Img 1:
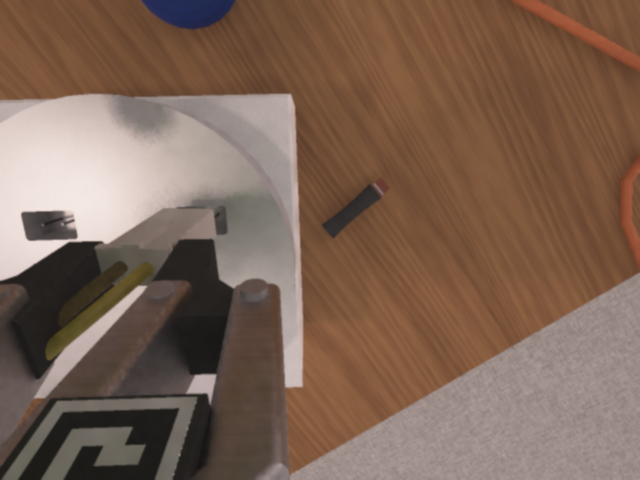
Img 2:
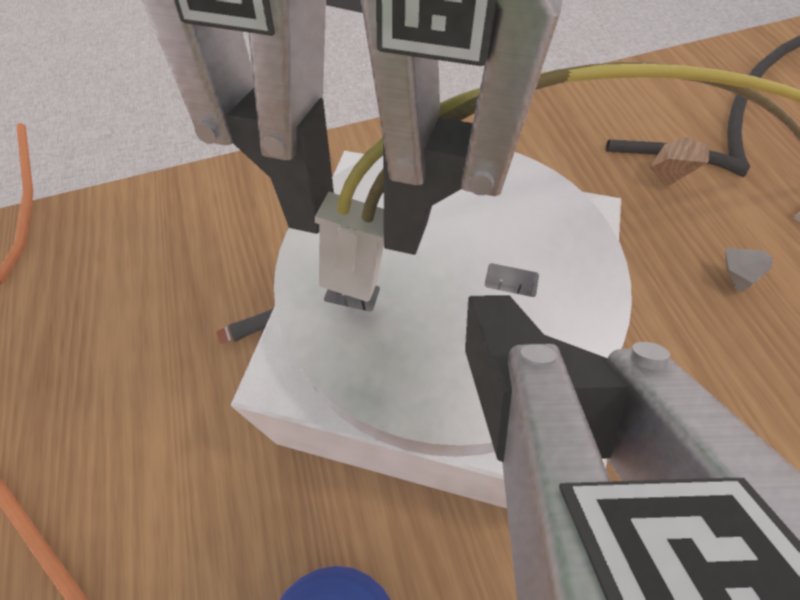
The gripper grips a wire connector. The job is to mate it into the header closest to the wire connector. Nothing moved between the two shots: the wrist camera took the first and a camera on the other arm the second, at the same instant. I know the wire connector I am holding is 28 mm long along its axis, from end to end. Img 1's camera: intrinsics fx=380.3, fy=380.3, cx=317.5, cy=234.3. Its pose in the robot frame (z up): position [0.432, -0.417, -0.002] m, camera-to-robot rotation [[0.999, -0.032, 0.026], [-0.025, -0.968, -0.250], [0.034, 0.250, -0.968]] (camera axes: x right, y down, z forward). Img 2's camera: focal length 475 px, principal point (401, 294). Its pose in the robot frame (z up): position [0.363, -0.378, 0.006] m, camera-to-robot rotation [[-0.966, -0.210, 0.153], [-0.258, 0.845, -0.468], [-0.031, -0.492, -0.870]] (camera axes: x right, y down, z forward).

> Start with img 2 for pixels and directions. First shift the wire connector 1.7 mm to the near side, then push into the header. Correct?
Not yet. That move goes the wrong way. Tilt the wire connector's back end 12° left and 2° to the near side, pivoting on its tip. Move the wire connector 1.7 mm to the far side. Then guide it straight in.
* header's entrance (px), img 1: (201, 221)
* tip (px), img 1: (189, 222)
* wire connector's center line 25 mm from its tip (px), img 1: (141, 261)
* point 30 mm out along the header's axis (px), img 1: (166, 248)
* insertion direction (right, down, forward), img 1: [-0.03, -0.25, 0.97]
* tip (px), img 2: (348, 283)
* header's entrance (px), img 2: (352, 293)
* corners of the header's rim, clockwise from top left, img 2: (332, 275), (381, 286), (372, 312), (322, 301)
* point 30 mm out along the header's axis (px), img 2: (337, 233)
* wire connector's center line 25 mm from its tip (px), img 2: (354, 222)
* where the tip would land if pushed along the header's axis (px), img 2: (352, 298)
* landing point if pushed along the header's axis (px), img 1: (198, 215)
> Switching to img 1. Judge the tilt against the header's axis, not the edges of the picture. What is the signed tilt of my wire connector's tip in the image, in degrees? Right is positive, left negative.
9°
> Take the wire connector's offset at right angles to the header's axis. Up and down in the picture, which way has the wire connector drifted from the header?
Up
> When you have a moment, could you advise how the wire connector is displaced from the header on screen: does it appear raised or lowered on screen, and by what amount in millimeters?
Raised, 1.6 mm
